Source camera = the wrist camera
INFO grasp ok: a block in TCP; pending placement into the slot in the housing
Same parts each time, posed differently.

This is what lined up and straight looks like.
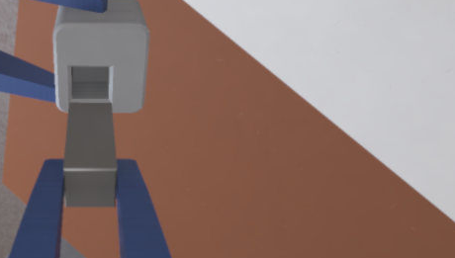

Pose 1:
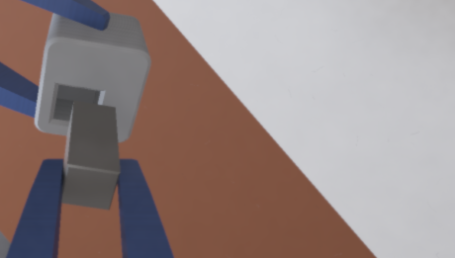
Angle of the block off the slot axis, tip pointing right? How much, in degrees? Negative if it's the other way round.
1
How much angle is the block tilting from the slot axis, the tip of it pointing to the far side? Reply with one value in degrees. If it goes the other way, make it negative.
1
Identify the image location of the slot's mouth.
x=76, y=107
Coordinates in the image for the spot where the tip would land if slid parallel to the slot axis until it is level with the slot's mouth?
x=90, y=110

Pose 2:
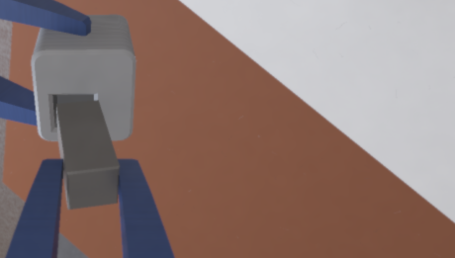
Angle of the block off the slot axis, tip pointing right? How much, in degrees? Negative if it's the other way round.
-9
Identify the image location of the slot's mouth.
x=73, y=113
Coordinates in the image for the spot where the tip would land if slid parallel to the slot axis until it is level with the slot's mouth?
x=78, y=103

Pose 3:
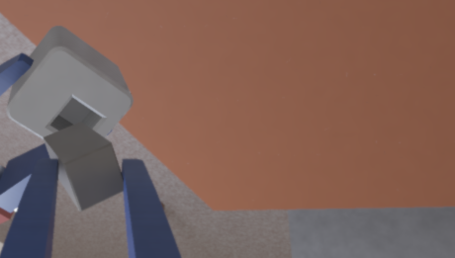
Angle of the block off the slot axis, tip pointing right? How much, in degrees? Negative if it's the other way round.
-13
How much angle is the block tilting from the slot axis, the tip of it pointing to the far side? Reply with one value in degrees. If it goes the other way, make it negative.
17
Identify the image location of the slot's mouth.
x=76, y=122
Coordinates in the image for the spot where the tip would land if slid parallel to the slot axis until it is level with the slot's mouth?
x=66, y=121

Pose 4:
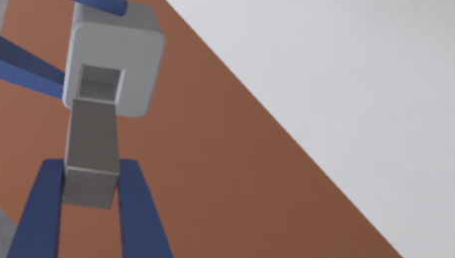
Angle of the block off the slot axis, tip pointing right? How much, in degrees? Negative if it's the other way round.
1
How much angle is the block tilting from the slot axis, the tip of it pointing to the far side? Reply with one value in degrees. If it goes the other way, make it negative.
-1
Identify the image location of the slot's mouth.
x=99, y=85
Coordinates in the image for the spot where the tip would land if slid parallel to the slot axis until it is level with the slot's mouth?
x=90, y=82

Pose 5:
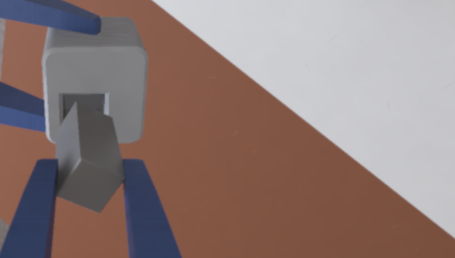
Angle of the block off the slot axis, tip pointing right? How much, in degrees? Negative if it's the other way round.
-2
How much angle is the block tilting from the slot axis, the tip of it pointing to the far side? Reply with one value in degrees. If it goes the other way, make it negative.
3
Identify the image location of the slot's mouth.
x=83, y=114
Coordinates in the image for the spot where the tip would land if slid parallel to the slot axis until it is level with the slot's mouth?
x=83, y=114

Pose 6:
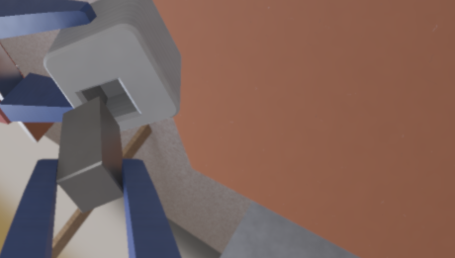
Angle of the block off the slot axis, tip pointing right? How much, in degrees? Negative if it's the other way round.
-10
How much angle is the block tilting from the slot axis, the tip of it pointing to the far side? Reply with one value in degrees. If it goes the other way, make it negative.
9
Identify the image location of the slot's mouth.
x=108, y=103
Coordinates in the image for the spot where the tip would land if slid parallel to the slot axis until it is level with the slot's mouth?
x=94, y=107

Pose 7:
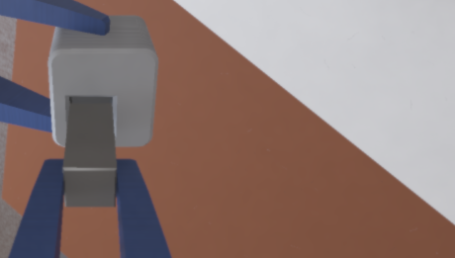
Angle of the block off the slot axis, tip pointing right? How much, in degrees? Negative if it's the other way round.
1
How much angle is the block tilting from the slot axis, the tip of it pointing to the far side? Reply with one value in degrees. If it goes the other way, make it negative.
0
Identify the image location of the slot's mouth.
x=91, y=117
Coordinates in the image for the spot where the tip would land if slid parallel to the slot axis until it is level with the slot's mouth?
x=91, y=116
